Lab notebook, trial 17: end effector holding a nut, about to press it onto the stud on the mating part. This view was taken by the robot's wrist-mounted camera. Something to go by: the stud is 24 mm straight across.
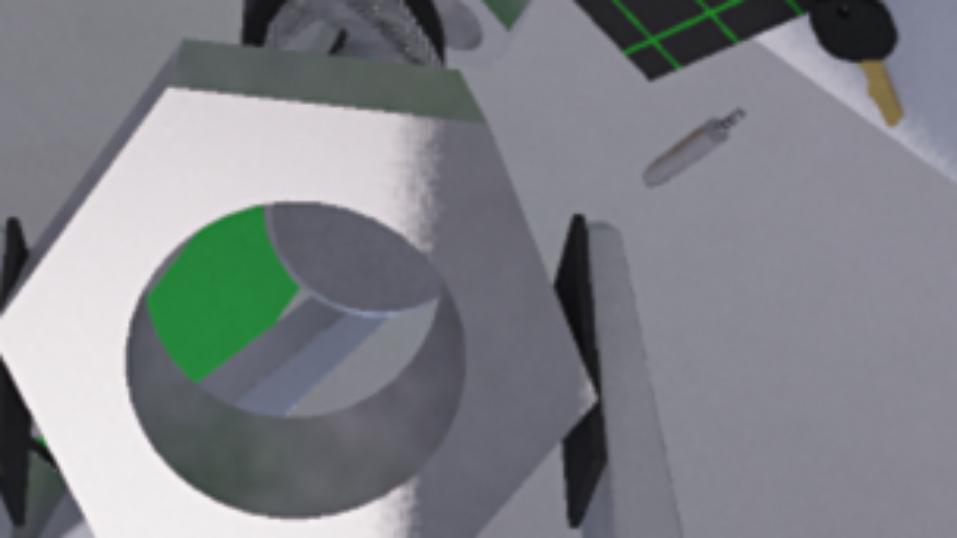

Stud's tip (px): (382, 206)
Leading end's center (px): (292, 280)
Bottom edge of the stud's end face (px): (379, 312)
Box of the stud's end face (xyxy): [271, 96, 493, 312]
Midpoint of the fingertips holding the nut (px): (294, 257)
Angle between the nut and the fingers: 43°
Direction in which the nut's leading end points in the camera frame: [0.03, -0.35, 0.94]
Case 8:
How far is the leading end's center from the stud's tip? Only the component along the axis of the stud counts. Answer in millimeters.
Hard to tell when looking along the axis: about 12 to 29 mm. A side view would settle it.
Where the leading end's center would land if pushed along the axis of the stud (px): (288, 207)
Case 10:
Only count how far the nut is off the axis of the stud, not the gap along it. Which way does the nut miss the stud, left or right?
left
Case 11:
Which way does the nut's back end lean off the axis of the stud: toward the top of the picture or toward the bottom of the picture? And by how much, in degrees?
1° down
